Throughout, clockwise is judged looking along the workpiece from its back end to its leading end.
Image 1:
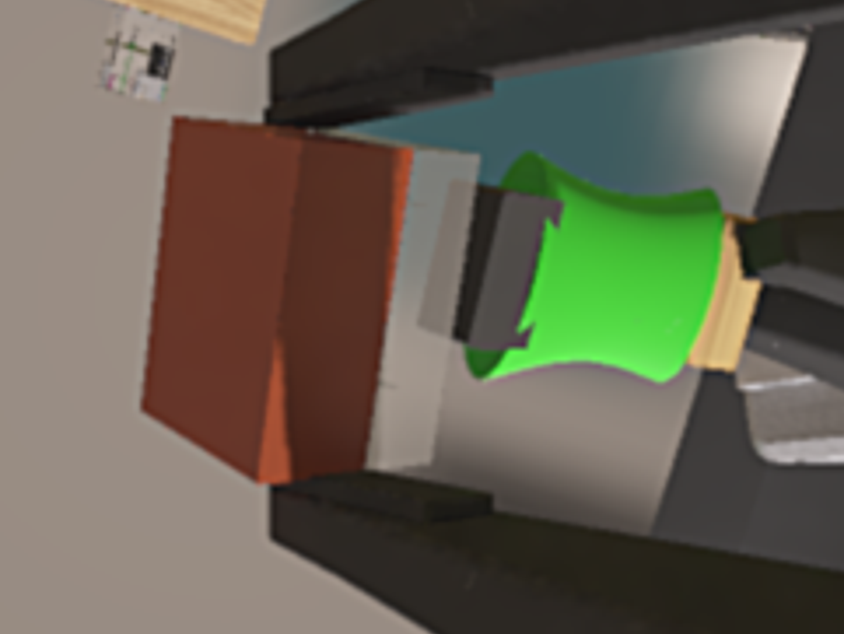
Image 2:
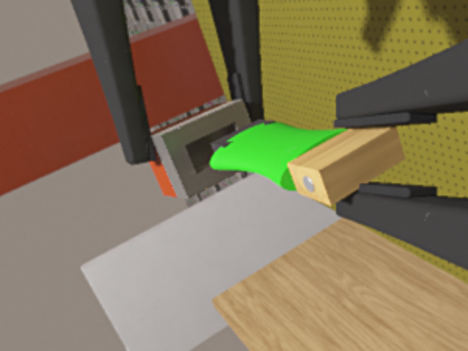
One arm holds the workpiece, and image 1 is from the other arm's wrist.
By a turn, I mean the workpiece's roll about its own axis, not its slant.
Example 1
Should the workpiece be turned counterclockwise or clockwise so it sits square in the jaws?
Clockwise

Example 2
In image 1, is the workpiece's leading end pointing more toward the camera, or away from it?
Toward

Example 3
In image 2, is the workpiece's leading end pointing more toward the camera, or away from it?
Away
